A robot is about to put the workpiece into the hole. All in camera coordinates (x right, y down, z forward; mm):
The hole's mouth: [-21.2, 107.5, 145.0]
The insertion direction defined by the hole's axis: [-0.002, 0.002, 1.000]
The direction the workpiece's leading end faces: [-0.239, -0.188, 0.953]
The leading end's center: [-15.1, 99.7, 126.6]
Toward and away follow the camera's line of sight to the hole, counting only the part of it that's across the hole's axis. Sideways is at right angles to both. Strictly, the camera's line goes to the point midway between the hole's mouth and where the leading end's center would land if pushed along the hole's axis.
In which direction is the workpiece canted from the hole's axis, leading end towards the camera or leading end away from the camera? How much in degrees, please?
Towards, 9 degrees
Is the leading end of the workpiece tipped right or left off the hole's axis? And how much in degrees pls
Left, 15 degrees
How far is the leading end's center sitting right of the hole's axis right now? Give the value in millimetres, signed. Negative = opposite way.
4.7
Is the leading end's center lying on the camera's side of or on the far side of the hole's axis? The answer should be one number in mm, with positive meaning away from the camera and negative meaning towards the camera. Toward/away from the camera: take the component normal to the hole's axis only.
-8.7
